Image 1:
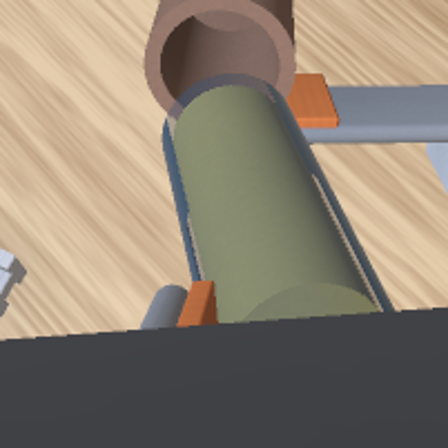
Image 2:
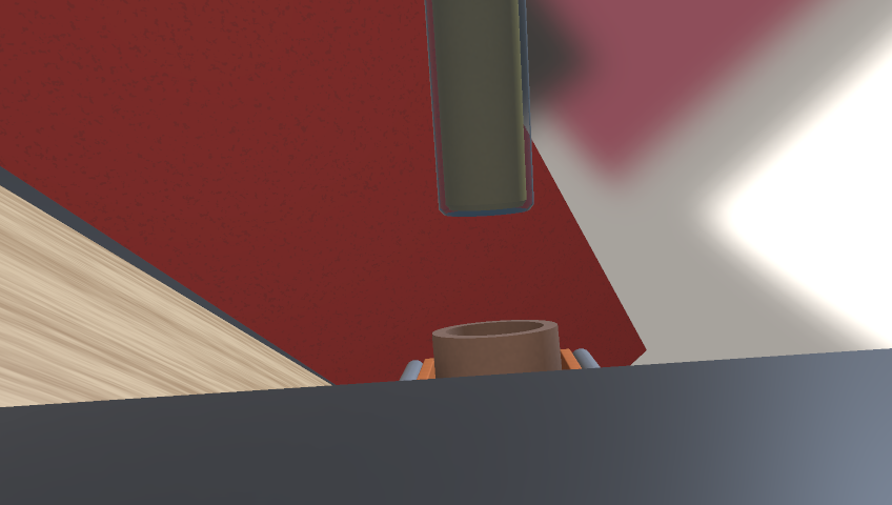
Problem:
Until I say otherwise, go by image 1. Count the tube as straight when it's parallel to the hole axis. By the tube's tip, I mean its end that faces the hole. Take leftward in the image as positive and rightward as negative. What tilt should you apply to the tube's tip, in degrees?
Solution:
-11.6°
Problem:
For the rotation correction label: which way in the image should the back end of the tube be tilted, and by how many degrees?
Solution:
Left, 11.6°
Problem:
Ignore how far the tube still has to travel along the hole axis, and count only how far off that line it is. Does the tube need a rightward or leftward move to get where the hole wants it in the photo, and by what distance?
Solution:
Leftward, 2 mm
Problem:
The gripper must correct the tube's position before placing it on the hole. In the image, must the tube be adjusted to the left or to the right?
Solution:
To the left
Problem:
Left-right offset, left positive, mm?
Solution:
-2 mm
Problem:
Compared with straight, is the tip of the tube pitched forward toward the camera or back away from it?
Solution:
The tip is pitched back away from the camera.
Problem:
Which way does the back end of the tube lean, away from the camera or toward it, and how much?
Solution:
Toward the camera, 2.6 degrees.
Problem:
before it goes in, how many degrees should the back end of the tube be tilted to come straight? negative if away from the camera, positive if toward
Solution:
-2.6°
